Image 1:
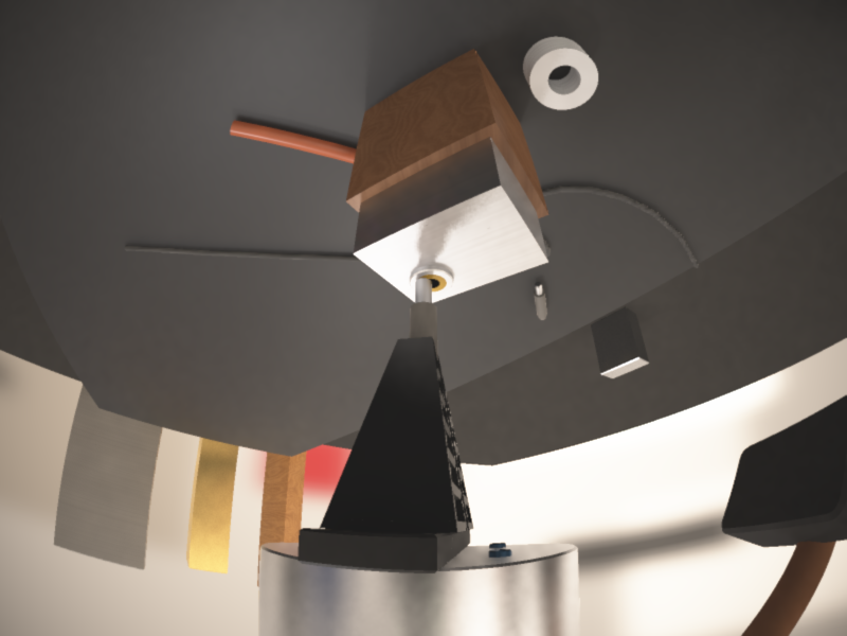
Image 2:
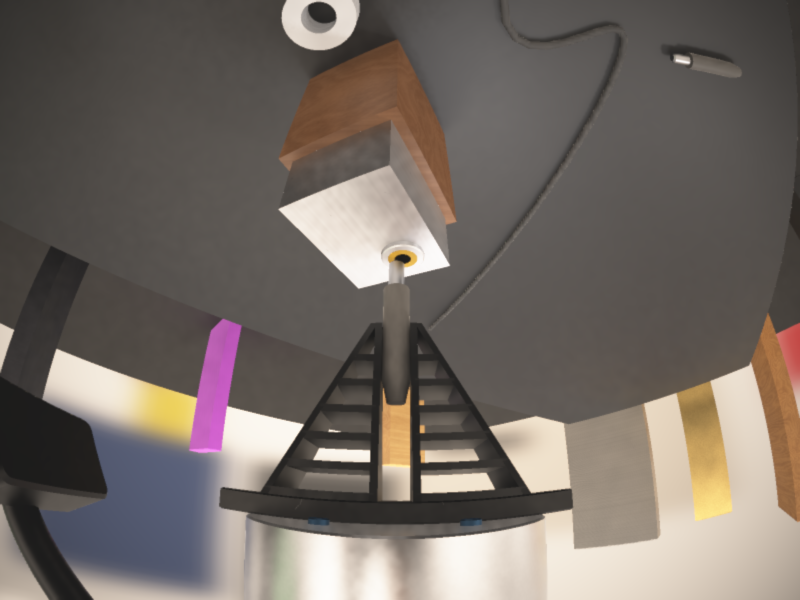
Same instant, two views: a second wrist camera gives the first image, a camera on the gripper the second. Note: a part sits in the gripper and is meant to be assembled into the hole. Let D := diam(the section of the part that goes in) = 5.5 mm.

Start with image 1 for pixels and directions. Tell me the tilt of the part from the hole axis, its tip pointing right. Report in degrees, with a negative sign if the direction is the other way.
0
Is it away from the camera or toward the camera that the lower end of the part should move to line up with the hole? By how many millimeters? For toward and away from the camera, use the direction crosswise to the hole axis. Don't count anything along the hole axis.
away, 1.7 mm
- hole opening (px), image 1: (431, 283)
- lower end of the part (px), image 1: (423, 280)
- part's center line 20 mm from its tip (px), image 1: (423, 333)
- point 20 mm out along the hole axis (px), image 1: (432, 336)
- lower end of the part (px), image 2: (396, 263)
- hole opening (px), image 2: (402, 259)
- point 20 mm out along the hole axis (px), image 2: (402, 309)
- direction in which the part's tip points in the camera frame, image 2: [0.00, -0.86, 0.51]
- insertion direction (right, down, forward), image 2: [0.00, -0.86, 0.51]
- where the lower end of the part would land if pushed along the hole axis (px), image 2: (396, 263)
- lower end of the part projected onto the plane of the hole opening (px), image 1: (423, 280)
